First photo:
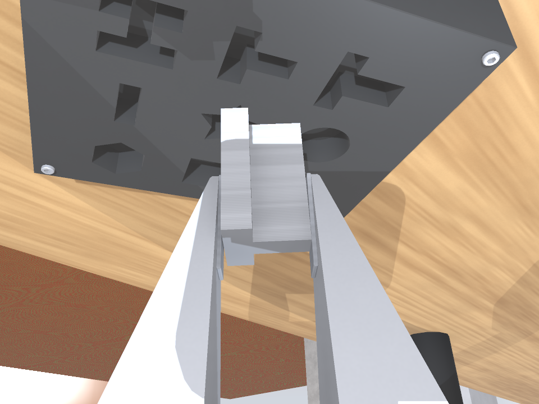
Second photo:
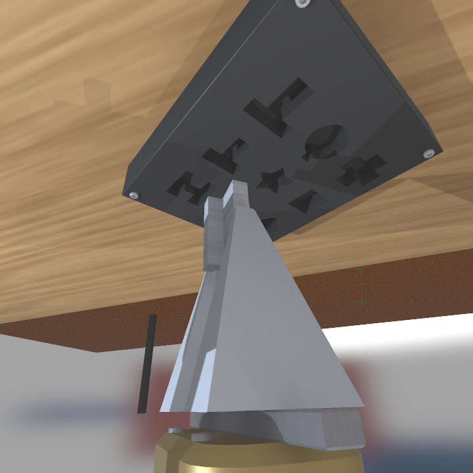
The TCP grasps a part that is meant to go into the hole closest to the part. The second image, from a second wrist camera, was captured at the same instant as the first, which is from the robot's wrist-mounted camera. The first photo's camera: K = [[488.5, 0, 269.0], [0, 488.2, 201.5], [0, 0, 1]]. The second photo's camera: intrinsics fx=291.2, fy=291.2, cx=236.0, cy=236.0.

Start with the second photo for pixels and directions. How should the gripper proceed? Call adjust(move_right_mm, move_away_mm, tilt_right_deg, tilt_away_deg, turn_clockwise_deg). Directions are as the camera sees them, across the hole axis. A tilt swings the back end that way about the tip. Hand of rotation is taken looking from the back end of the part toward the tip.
adjust(0.0, 0.0, -1, 1, 20)
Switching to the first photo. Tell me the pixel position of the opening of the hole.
(260, 62)
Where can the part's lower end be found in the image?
(261, 132)
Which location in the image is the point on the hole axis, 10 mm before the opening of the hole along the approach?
(260, 86)
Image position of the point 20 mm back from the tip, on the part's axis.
(264, 193)
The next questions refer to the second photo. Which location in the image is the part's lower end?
(231, 195)
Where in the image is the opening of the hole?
(230, 154)
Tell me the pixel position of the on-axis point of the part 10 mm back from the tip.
(232, 213)
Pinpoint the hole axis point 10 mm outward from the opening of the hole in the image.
(231, 168)
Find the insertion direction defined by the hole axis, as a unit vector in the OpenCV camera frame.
[-0.03, -0.86, 0.51]
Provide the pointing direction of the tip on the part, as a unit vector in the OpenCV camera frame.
[-0.04, -0.85, 0.52]
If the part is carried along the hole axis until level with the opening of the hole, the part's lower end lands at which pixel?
(230, 154)
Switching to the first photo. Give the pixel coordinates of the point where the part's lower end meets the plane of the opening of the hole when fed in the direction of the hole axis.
(260, 62)
